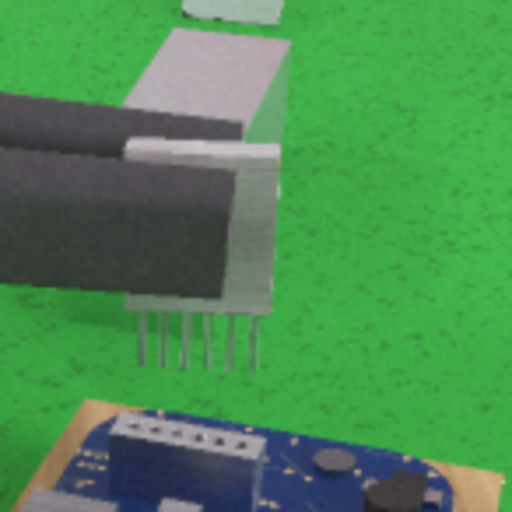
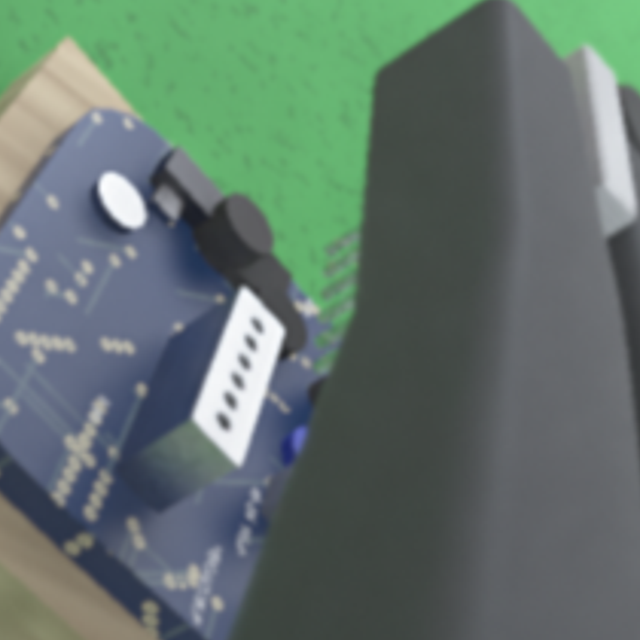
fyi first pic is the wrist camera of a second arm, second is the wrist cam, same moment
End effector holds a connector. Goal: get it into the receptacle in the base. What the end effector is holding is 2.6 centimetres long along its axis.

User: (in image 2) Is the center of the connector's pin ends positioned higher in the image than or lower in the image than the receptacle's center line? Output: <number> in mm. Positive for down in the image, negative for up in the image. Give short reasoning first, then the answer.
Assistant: Tip at (322,307), receptacle at (241,371)
Gap along the axis ≈ 8.5 mm
Pushed straight in, it lands at (237,361)
Its miss has a component of 10.2 px up in the image
Scale that way ≈ 13.37 px/mm
Offset = 10.2 / 13.37 = 0.8 mm
Final answer: -0.8

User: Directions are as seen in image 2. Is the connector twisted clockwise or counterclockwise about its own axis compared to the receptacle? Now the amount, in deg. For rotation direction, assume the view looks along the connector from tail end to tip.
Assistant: counterclockwise, 11°
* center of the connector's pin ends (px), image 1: (196,368)
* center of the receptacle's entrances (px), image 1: (187,435)
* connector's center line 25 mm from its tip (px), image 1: (202,150)
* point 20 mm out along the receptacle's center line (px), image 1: (197,275)
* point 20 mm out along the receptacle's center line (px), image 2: (453,237)
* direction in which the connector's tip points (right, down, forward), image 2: [-0.80, 0.47, 0.37]
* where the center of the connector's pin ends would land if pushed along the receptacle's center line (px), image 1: (192,433)
